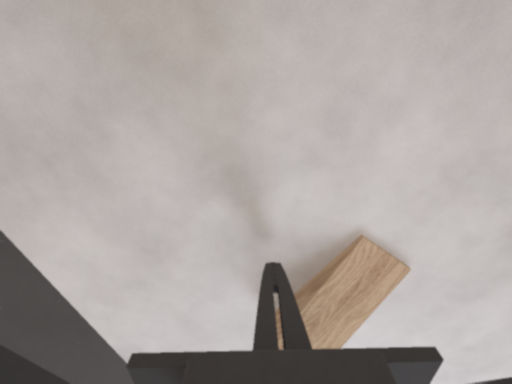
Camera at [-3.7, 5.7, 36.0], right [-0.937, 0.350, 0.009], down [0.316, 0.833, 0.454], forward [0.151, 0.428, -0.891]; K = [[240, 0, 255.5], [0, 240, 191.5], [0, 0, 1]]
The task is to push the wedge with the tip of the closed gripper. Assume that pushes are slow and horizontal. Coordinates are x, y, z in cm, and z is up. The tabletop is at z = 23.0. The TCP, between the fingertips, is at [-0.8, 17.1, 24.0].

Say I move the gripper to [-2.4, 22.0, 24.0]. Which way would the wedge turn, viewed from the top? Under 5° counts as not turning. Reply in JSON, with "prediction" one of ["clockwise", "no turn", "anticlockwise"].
{"prediction": "no turn"}

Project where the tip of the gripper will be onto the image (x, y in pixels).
[314, 306]
